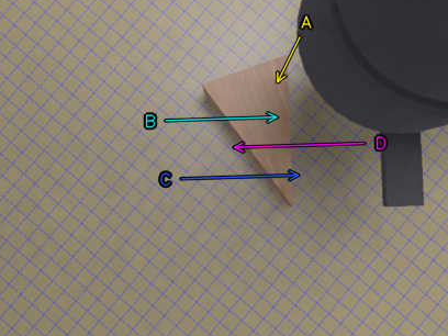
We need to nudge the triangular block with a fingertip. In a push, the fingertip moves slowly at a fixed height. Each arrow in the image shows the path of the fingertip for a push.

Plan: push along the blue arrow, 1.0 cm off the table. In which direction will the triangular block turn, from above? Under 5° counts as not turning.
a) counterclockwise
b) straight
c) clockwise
a
